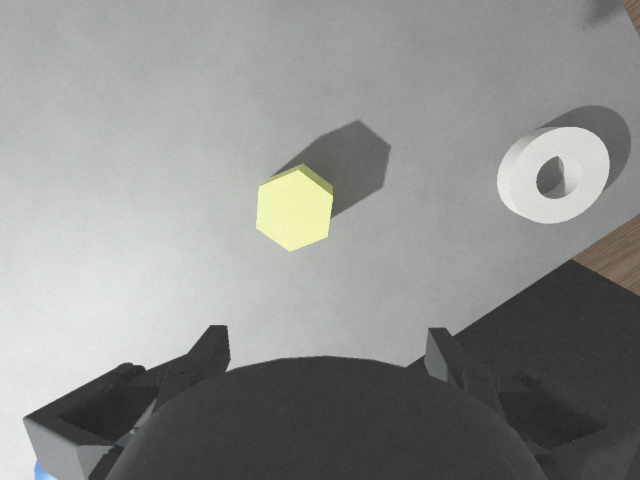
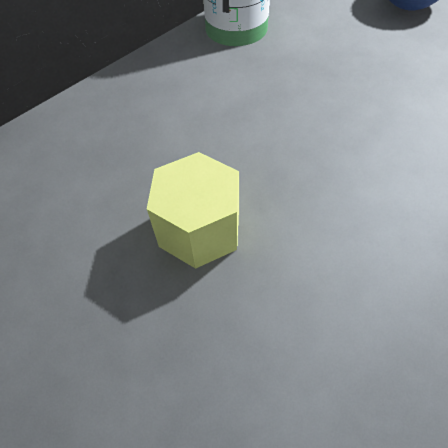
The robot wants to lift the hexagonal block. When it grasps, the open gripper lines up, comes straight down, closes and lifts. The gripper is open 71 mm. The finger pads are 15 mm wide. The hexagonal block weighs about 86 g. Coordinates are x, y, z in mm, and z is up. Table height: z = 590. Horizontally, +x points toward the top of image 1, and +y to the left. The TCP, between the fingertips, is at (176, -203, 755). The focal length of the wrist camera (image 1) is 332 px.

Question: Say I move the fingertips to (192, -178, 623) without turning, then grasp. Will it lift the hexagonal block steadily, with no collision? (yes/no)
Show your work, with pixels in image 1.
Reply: Open fingertips: (244, 211) and (341, 211)
Their height above the table: 33 mm
Way in: clear.
The fingers overlap it by 9 mm from their tips.
Width at the pads: 52 mm
Once gripped, the pads press on it about 5° from head-on.
Weight: about 86 g
Center of mass: (296, 205), 2 mm horizontally from the middle of where it's gripped
The pads can hold that.
Answer: yes
